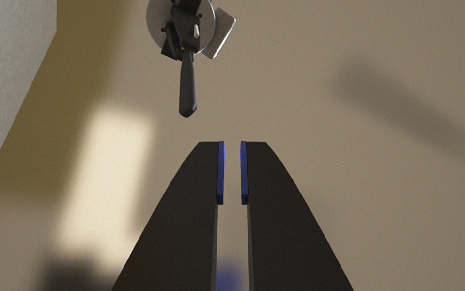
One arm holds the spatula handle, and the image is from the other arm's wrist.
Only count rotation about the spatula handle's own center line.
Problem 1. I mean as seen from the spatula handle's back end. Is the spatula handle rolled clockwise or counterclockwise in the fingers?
counterclockwise
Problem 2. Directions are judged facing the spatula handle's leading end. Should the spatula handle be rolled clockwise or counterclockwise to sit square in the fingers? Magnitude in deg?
21 degrees counterclockwise
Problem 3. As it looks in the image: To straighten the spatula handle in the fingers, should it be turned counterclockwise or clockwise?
counterclockwise
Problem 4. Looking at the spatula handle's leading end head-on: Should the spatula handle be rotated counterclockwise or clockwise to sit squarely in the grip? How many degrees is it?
21 degrees counterclockwise
